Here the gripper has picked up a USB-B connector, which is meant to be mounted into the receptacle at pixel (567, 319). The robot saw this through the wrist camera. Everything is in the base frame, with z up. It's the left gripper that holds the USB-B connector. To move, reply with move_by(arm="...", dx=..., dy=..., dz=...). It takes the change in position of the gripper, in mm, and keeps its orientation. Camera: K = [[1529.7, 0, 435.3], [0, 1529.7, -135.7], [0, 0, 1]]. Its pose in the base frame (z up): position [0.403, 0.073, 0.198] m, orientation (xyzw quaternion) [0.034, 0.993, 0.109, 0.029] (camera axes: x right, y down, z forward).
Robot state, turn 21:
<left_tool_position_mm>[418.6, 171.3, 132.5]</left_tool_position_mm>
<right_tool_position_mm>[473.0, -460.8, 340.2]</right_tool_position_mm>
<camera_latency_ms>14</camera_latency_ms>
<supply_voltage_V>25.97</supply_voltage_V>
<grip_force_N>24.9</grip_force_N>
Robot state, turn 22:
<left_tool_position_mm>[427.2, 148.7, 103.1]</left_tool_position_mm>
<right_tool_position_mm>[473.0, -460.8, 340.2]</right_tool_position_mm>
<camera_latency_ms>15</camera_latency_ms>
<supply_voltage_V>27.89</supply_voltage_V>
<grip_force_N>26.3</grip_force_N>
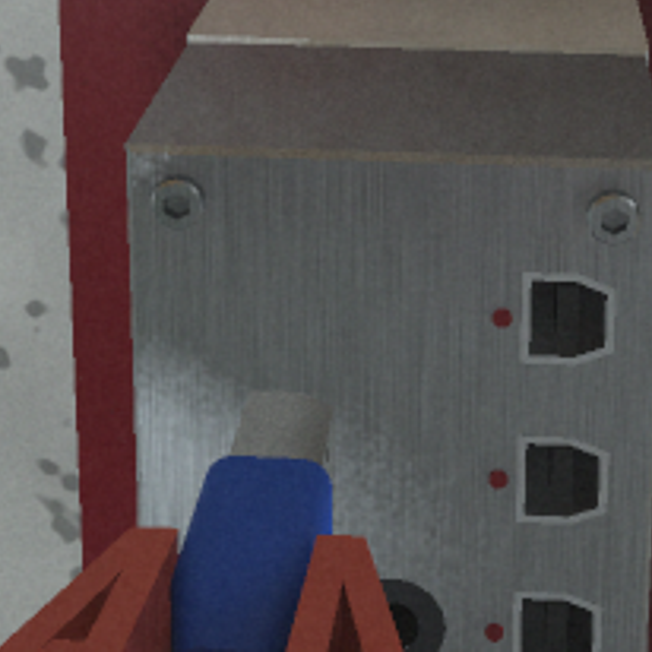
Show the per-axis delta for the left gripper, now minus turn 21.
[8.6, -22.6, -29.4]
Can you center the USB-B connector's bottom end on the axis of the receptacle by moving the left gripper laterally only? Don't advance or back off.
move_by(arm="left", dx=-24.3, dy=3.4, dz=0.0)
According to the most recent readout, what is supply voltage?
27.89 V
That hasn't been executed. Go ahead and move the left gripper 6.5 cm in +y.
move_by(arm="left", dx=0.0, dy=65.0, dz=0.0)
